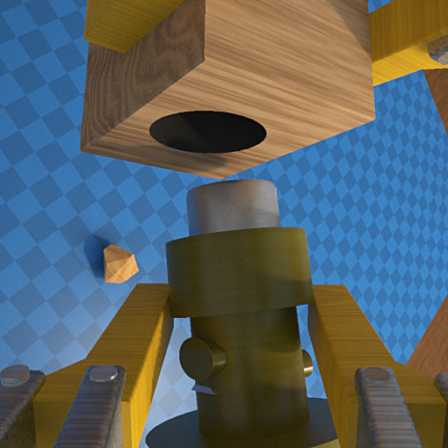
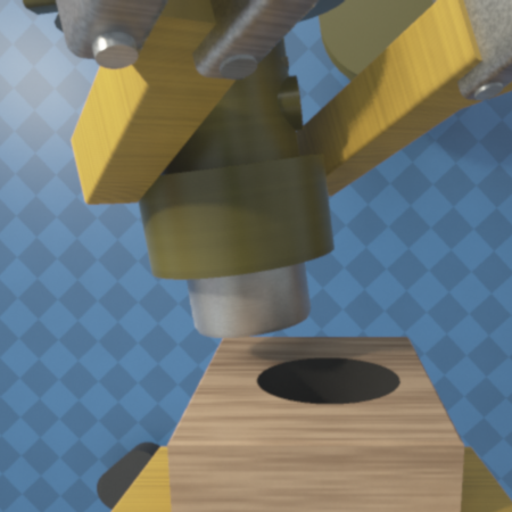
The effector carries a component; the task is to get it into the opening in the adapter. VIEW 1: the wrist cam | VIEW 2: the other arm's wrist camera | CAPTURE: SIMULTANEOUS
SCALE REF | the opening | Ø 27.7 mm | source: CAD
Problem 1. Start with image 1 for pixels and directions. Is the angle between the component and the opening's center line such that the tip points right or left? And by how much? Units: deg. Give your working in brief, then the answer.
Tip at (230, 189)
50 mm back along its center line: (250, 383)
If it were straight, that would be at (228, 386)
The difference has a component of 22.4 px right
At about 4.03 px/mm, that's 22.4 / 4.03 = 5.6 mm
Its tail end leans asin(5.6 / 50) = 6° that way, so its tip points left
Answer: Left, 6°
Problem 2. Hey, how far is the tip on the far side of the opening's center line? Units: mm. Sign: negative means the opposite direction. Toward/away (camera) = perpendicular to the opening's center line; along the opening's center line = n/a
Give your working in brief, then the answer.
Image 1: tip at (230, 189), opening at (208, 134)
Image 2: tip at (254, 321), opening at (328, 378)
Let g be the gap along the axis, d the offset away from image 1's camera, and s the offset to the right in image 1
s ≈ 5.8 mm
In image 1 it looks 14.5 mm out along the axis: 0.93 g + 0.36 d - 0.01 s = 14.5
In image 2 it looks -15.5 mm across the axis (right is positive): -0.58 d - 0.82 s = -15.5
Solving: g = 8.5 mm, d = 18.5 mm
Answer: 18.5
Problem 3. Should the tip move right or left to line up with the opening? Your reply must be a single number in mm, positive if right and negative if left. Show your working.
Tip at (230, 189), opening at (208, 134)
Gap along the axis ≈ 8.4 mm
Pushed straight in, it lands at (230, 159)
Its miss has a component of 22.9 px right
Scale that way ≈ 3.93 px/mm
Offset = 22.9 / 3.93 = 5.8 mm
Answer: -5.8
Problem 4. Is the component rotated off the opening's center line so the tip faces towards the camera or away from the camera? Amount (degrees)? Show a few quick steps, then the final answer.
Tip at (230, 189)
50 mm back along its center line: (250, 383)
If it were straight, that would be at (228, 386)
The difference has a component of 1.5 px away from the camera
At about 0.5 px/mm, that's 1.5 / 0.5 = 3.0 mm
Its tail end leans asin(3.0 / 50) = 3° that way, so its tip points towards the camera
Answer: Towards, 3°
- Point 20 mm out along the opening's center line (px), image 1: (206, 217)
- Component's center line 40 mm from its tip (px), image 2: (222, 121)
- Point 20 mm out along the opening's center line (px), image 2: (328, 276)
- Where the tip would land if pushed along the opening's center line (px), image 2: (254, 359)
